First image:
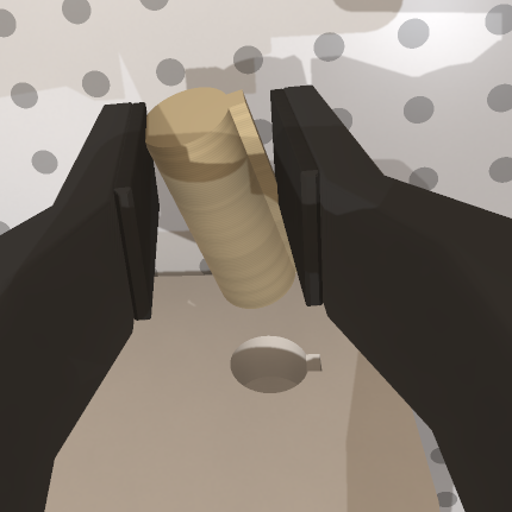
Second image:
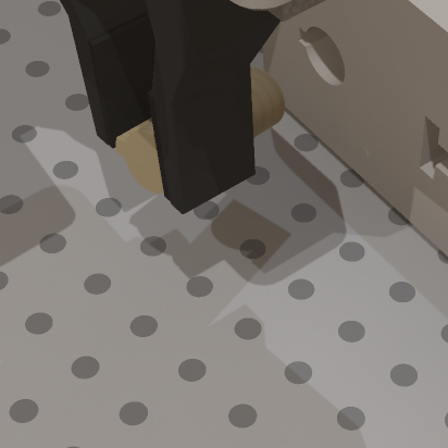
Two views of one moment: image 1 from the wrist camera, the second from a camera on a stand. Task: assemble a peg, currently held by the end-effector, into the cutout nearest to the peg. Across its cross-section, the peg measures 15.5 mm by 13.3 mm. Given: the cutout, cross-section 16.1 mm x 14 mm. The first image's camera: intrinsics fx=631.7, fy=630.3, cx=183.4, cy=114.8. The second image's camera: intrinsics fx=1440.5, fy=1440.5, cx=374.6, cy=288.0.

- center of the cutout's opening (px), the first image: (269, 362)
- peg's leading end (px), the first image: (257, 275)
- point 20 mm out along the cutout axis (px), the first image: (262, 270)
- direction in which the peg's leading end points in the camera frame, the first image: [0.35, 0.77, 0.53]
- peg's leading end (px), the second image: (260, 96)
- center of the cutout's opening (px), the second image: (324, 56)
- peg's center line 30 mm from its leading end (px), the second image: (167, 152)
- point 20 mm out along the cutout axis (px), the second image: (251, 95)
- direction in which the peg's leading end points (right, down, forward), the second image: [0.56, -0.46, 0.69]
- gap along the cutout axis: 18.4 mm
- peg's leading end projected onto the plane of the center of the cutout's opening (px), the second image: (327, 61)
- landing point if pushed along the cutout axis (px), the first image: (263, 360)
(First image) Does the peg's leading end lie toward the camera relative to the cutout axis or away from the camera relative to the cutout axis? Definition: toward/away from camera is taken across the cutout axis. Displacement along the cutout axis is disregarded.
away
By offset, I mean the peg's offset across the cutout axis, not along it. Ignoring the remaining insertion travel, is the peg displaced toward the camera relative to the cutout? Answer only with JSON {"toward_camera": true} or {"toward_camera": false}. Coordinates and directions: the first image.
{"toward_camera": false}
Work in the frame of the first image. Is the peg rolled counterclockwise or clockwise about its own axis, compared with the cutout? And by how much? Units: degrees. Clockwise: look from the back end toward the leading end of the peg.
counterclockwise, 6 degrees
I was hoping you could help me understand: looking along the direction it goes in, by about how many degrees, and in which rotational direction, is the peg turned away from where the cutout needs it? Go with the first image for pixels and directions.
6° counterclockwise
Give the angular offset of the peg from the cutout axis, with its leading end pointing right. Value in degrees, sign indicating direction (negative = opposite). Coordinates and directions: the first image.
14
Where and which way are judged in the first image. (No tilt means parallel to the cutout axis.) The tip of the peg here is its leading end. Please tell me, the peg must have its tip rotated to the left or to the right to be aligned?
To the left.
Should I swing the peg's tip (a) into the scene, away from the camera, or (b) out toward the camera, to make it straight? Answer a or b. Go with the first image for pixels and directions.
b
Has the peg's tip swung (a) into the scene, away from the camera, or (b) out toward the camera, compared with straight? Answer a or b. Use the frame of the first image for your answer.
a
